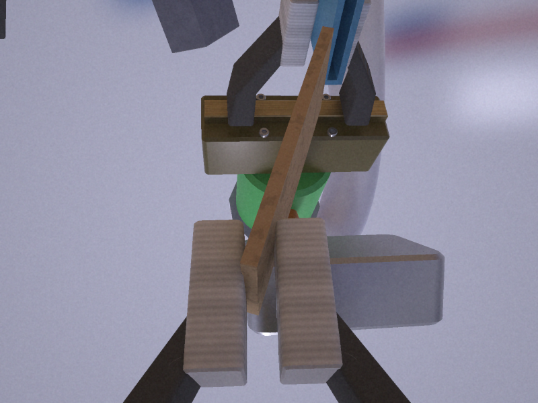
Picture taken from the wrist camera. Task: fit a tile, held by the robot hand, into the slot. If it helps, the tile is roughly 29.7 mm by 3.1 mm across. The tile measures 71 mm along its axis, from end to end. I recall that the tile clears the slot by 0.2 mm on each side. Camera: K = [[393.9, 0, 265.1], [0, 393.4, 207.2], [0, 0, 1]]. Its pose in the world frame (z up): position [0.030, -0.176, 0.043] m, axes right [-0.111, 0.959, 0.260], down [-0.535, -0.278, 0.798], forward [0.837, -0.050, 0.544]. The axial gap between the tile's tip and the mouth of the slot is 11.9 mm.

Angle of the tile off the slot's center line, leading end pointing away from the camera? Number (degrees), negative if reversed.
+8
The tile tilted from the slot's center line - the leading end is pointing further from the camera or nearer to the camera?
further
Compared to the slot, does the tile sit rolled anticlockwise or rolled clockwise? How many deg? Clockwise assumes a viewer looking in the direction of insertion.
anticlockwise, 2°
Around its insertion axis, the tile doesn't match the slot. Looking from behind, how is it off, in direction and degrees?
Counter-clockwise by 2°
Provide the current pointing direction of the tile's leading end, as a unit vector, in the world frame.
[0.83, 0.47, -0.31]
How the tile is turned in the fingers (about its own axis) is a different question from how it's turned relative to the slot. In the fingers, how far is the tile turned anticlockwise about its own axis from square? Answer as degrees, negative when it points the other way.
0
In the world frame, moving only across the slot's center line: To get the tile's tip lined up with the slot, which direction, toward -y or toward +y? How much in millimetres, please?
+y, 7.9 mm
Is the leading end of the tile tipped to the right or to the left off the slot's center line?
right
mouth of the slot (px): (341, 42)
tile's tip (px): (321, 72)
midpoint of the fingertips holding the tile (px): (259, 239)
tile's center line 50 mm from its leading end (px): (276, 211)
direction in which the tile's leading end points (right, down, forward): [0.28, -0.82, 0.50]
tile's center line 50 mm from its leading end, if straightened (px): (354, 219)
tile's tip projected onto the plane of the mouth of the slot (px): (315, 46)
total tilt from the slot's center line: 21°
